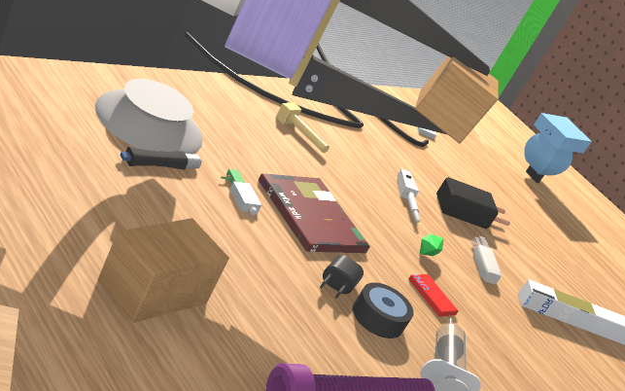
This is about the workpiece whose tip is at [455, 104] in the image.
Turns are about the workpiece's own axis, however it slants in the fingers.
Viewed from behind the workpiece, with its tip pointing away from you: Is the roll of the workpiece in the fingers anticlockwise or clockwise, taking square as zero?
anticlockwise
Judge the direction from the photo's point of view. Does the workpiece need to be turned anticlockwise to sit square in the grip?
yes
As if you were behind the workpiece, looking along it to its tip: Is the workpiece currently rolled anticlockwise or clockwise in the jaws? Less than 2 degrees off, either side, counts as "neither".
anticlockwise
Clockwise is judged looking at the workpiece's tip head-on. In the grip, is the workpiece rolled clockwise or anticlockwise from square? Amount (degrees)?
10 degrees clockwise
